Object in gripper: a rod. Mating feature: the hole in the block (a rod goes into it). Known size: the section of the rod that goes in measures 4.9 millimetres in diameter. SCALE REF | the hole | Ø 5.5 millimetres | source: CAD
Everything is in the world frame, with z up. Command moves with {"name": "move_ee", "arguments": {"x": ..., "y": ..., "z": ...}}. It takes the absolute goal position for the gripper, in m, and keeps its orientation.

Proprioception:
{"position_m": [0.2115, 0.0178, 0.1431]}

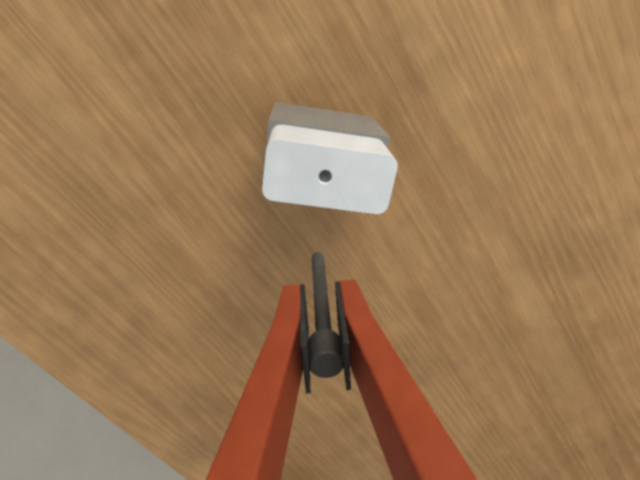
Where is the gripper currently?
[0.2115, 0.0178, 0.1431]

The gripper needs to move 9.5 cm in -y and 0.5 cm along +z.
{"name": "move_ee", "arguments": {"x": 0.2115, "y": -0.0772, "z": 0.1481}}
